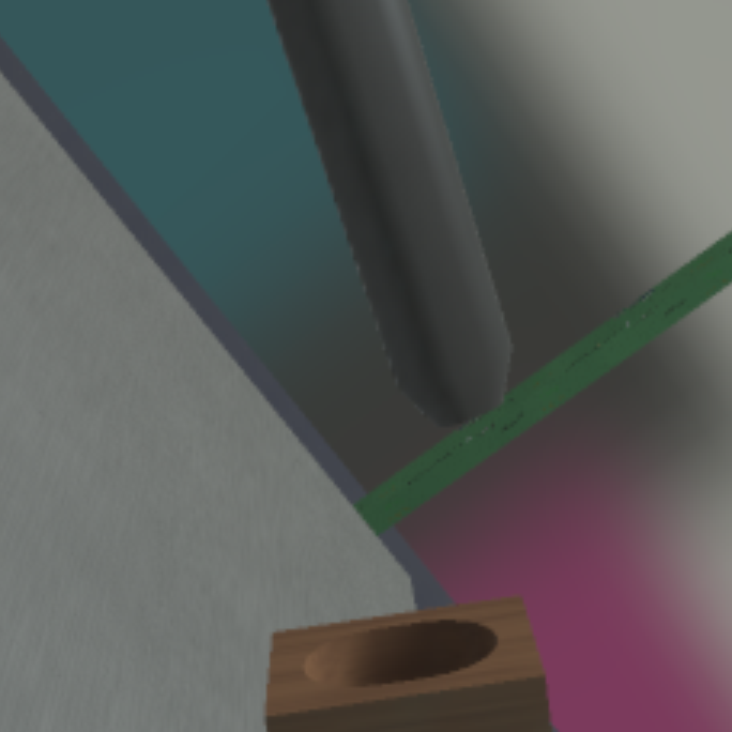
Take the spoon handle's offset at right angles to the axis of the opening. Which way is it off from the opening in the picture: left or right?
Right
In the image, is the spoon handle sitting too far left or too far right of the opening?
Right
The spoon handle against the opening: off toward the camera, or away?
away
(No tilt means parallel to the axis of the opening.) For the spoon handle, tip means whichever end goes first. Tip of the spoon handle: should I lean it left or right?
Left.
